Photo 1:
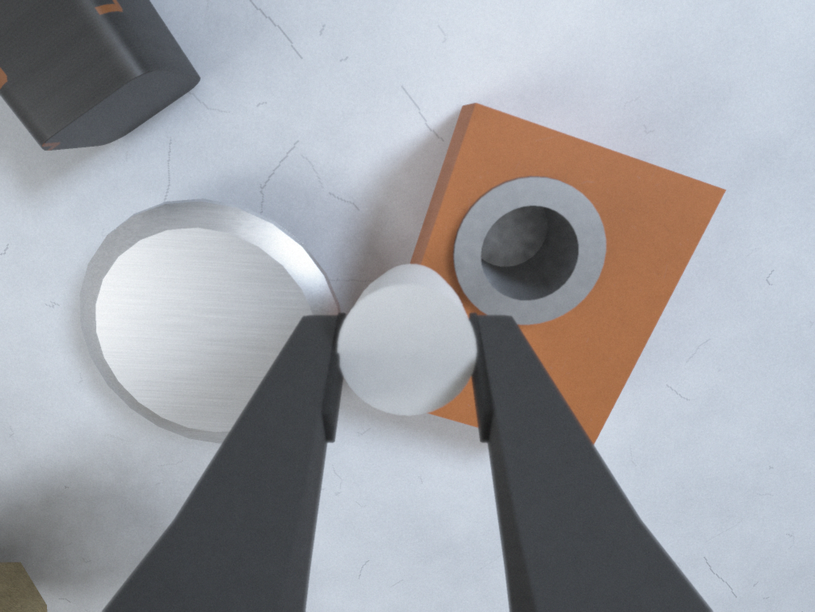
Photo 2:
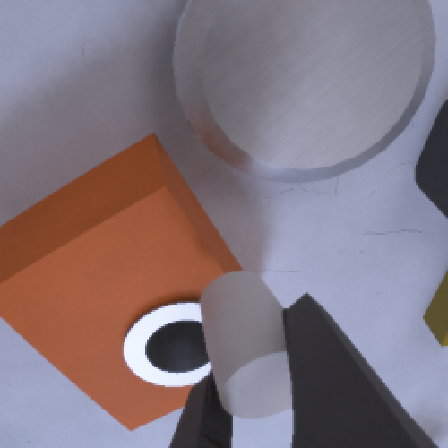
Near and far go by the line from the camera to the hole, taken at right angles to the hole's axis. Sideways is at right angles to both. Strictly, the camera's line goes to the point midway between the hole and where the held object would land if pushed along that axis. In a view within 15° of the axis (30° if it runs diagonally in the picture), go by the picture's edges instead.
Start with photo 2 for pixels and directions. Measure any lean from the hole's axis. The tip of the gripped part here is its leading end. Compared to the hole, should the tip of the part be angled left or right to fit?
Right.
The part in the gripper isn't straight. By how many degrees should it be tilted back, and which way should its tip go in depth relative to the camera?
3°, tip away from the camera
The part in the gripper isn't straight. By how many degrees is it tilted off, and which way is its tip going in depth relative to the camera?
3°, tip toward the camera
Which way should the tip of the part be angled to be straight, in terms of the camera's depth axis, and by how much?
Away from the camera, 3°
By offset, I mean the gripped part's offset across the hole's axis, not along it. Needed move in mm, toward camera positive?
-23.5 mm
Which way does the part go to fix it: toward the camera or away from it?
Away from the camera, 23.5 mm.
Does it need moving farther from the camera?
Yes.
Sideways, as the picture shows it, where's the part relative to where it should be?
Too far right
